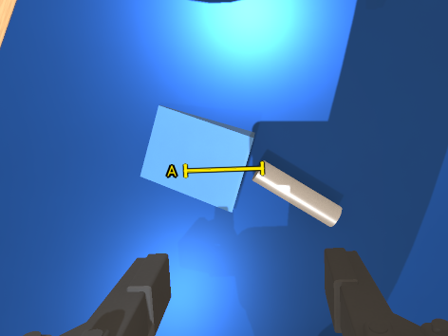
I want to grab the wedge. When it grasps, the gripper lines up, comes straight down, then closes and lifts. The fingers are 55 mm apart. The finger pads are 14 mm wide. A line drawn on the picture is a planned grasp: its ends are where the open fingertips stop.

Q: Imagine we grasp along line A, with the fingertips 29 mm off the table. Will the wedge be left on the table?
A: Yes.
